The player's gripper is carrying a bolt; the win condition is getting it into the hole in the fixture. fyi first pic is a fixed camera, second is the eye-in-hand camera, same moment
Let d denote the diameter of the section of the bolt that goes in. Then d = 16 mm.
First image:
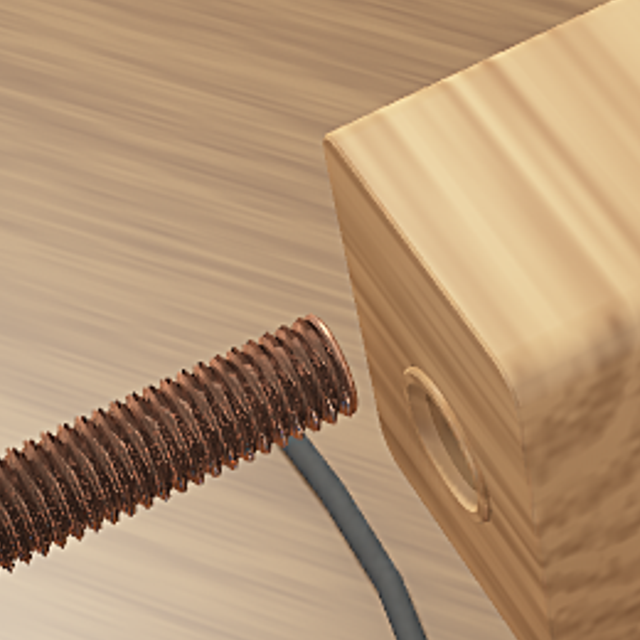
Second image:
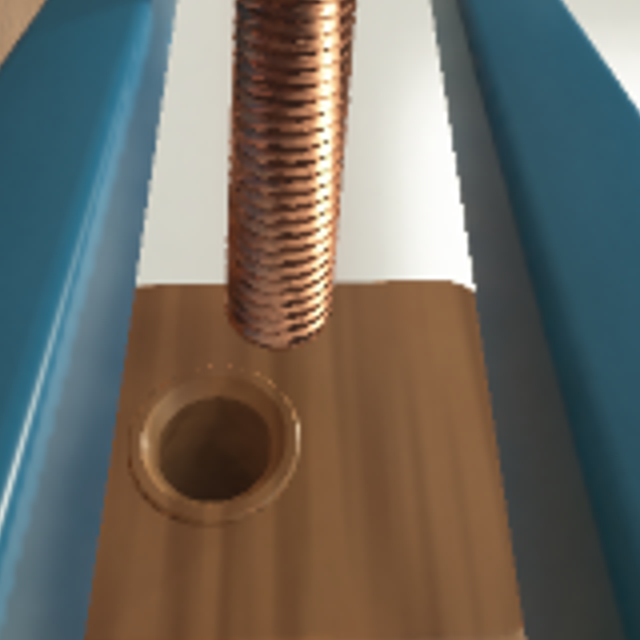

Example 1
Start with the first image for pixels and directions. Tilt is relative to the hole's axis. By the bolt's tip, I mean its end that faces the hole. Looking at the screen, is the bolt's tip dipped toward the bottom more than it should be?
Yes
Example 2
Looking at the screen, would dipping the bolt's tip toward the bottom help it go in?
No
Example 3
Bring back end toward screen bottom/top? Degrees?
Toward screen bottom, 2°
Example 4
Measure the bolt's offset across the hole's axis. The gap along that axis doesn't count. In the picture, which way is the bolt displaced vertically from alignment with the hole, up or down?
Up
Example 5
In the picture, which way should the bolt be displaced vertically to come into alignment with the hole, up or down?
Down
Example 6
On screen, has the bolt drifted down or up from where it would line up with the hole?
Up
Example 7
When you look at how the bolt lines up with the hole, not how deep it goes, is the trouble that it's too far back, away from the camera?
Yes
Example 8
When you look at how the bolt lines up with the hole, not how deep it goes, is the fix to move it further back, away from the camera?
No
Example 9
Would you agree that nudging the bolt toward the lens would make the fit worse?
No
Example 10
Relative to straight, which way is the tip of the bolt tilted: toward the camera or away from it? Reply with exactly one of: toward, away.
away
